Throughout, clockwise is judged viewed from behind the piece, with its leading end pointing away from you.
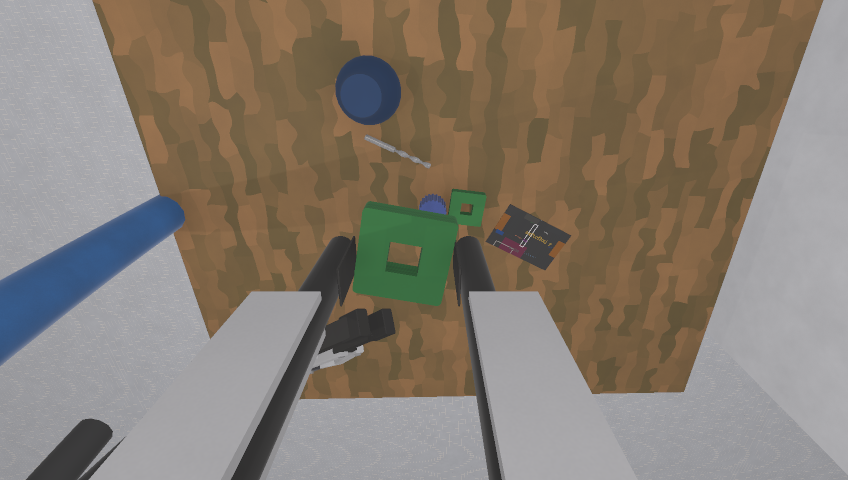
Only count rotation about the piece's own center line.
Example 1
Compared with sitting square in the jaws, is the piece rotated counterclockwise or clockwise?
Clockwise
